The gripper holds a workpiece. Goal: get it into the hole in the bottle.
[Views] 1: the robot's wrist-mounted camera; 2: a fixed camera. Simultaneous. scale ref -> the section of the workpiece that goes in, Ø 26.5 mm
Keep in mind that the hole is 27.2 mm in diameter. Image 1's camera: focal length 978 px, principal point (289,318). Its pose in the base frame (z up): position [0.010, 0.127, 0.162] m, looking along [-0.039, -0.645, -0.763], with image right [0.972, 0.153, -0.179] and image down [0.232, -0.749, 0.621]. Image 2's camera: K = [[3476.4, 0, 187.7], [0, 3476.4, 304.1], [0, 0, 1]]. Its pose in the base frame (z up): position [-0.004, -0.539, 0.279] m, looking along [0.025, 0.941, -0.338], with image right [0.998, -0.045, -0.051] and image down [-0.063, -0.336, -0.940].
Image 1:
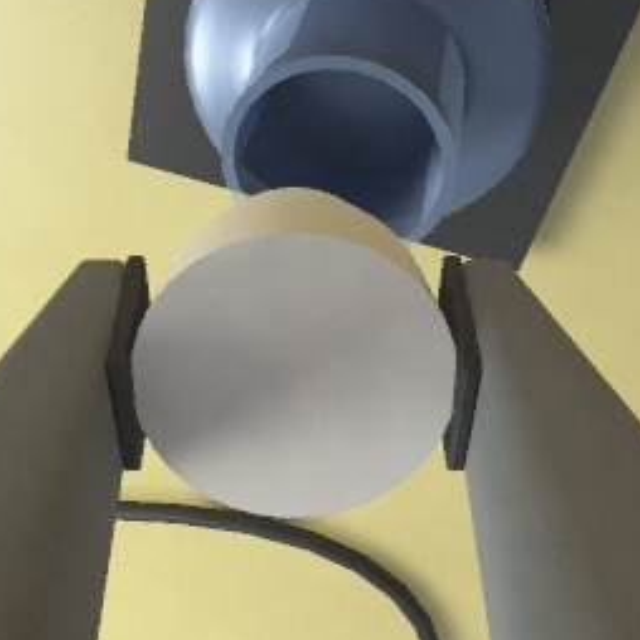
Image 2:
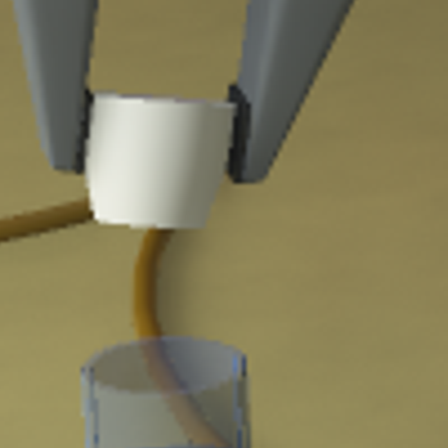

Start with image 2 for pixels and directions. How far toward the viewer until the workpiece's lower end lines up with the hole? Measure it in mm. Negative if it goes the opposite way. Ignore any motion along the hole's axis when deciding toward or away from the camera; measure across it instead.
2.1
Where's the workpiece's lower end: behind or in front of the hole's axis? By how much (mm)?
2.1 mm behind
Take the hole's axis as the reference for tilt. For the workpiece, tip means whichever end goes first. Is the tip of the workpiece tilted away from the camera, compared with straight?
No
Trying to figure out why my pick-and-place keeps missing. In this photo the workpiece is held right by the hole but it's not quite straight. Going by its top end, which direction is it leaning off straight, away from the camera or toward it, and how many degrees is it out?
Away from the camera, 14°
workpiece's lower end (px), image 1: (293,277)
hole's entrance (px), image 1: (336,168)
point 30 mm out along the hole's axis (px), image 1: (296,311)
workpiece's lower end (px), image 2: (149,223)
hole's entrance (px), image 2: (163,365)
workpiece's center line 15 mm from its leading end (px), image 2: (155,141)
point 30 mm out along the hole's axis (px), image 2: (155,211)
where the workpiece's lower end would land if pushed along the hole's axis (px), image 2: (157,361)
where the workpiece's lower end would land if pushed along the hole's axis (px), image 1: (331,151)
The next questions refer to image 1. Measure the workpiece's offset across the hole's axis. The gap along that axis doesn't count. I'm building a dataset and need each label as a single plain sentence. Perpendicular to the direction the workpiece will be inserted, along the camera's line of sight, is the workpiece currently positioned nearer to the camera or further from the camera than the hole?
It is positioned nearer to the camera.
